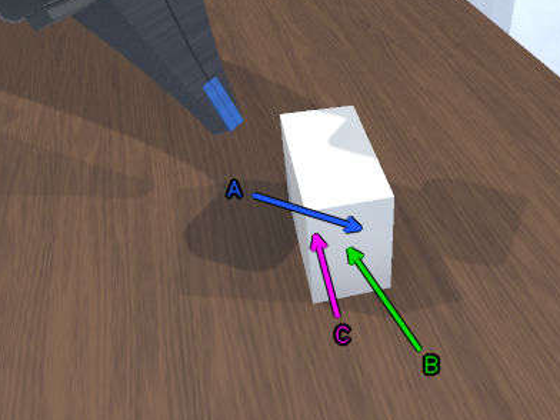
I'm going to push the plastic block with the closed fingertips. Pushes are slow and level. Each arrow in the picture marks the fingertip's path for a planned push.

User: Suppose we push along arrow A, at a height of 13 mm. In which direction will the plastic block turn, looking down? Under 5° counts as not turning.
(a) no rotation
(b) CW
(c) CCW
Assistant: b
